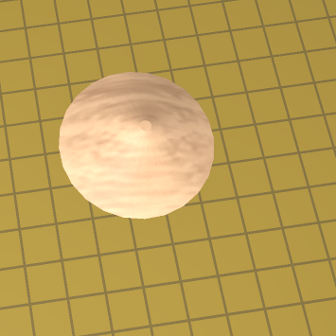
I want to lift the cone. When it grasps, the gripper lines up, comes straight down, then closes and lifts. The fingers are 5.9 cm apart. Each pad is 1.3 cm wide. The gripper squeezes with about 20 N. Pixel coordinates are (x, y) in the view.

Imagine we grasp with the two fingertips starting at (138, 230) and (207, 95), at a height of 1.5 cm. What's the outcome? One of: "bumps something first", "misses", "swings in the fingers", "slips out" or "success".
misses
